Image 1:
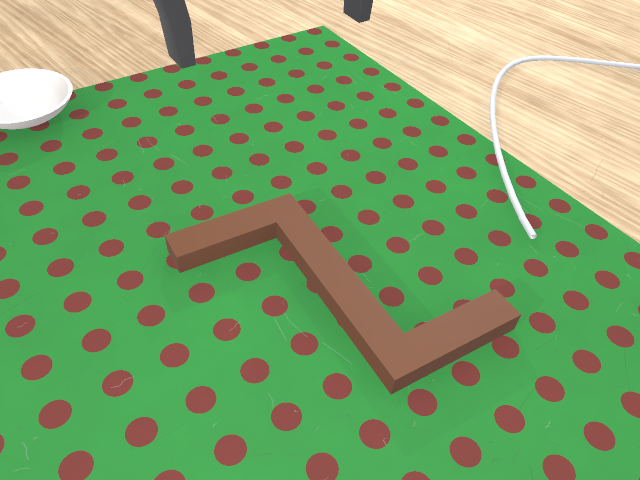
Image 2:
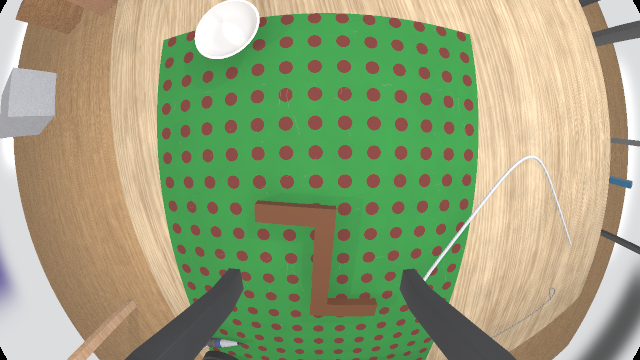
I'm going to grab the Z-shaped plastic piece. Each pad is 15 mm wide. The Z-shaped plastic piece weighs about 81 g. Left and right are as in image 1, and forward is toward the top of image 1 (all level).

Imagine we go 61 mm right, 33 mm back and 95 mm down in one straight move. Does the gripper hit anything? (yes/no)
no
